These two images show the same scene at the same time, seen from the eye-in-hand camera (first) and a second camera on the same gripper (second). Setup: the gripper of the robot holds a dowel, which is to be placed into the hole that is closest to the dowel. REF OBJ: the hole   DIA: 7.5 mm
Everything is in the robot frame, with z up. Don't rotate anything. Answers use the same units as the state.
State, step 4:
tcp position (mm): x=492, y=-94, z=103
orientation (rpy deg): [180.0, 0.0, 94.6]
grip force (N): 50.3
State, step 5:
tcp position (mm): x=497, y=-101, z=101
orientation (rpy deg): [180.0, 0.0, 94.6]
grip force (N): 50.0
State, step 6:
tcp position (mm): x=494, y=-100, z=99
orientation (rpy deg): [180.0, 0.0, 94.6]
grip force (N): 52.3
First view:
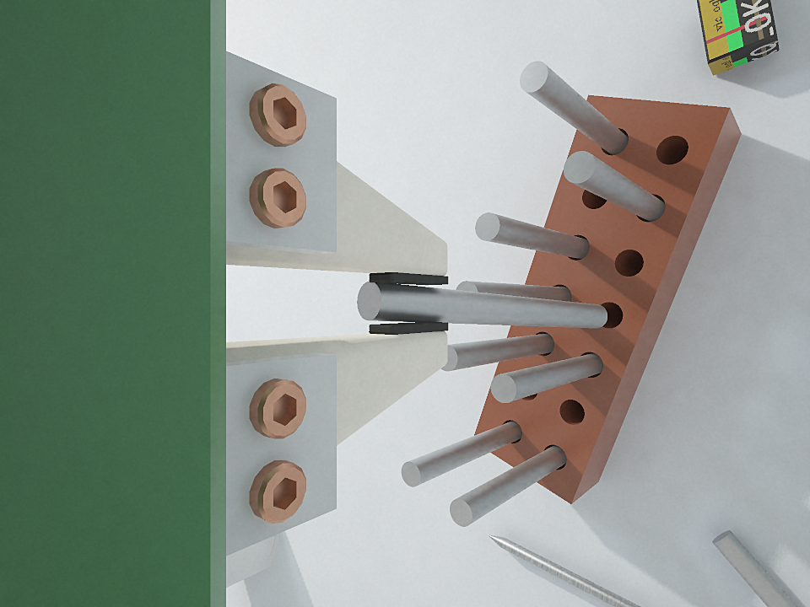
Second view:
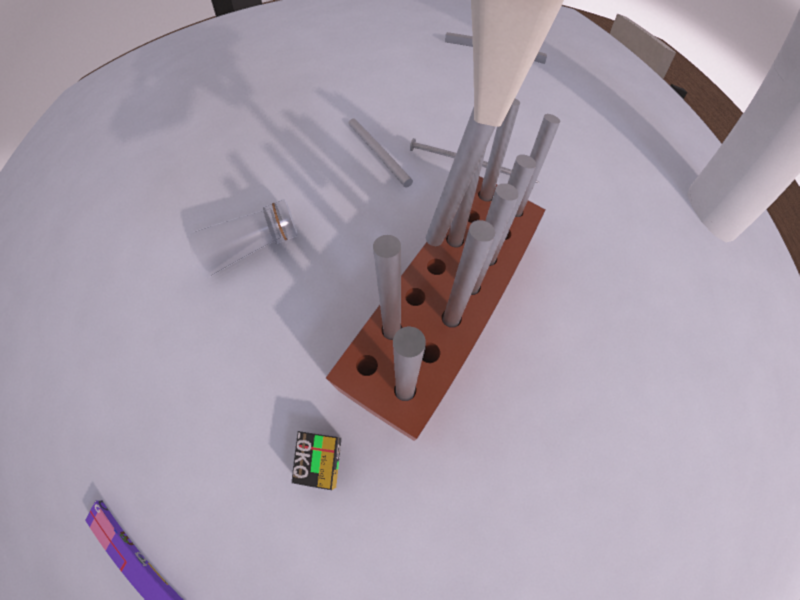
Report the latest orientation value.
[180.0, 0.0, 94.6]
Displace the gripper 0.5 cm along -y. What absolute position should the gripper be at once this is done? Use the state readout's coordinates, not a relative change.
x=494, y=-105, z=99
